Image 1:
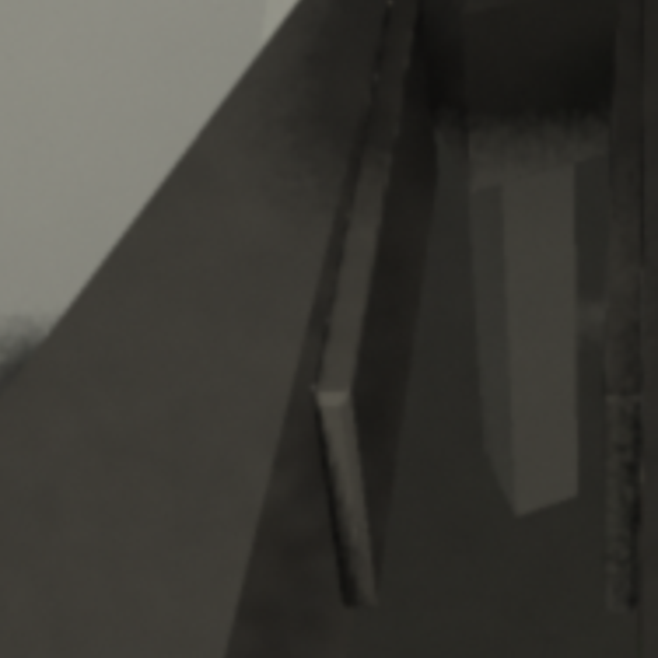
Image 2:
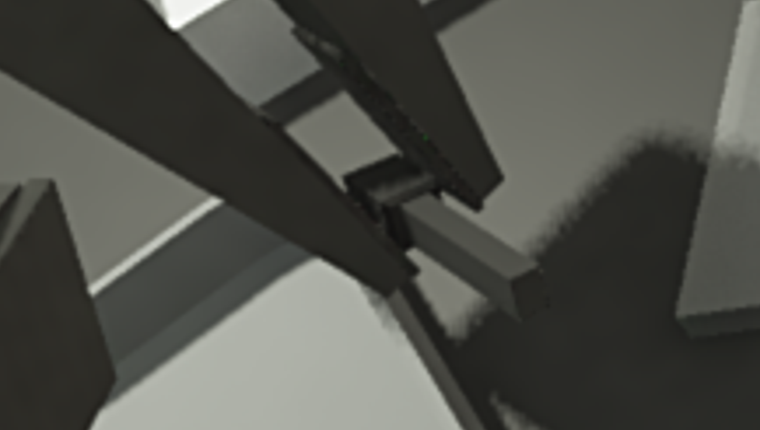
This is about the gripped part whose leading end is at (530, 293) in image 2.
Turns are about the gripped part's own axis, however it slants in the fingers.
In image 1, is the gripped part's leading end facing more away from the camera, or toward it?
away
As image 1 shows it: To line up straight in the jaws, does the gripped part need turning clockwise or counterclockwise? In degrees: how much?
clockwise, 24.5°
